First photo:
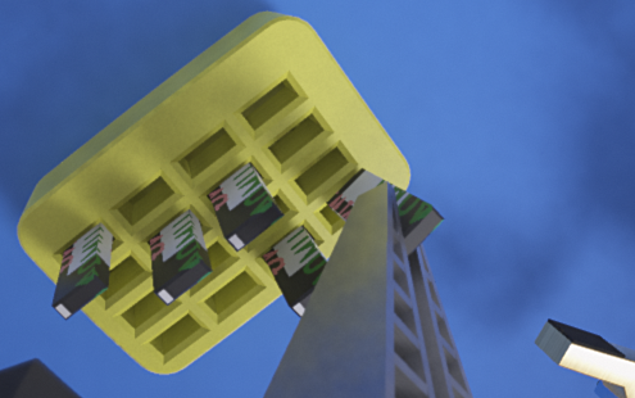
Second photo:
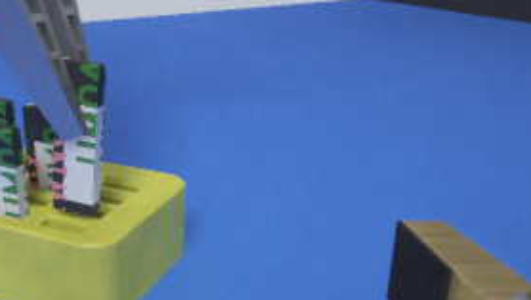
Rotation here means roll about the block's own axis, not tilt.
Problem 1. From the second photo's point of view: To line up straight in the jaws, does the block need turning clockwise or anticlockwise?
Clockwise
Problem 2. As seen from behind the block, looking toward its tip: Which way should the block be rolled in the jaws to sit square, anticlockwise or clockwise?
Clockwise
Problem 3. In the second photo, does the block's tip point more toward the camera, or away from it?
Away
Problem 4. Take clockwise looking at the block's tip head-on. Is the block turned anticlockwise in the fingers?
No
